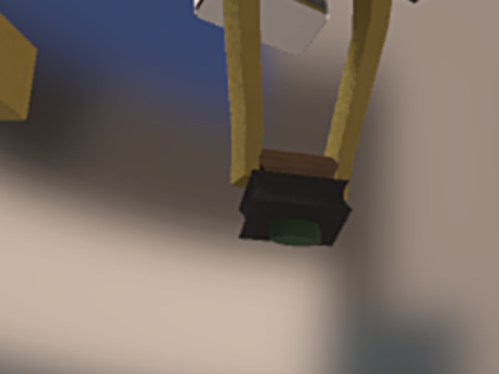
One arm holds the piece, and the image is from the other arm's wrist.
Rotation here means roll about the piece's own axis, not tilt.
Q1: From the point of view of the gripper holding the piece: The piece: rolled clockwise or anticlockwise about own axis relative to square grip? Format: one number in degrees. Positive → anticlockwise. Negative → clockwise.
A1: -15.7

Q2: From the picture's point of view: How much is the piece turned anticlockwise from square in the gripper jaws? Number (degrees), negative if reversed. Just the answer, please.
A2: 15.7
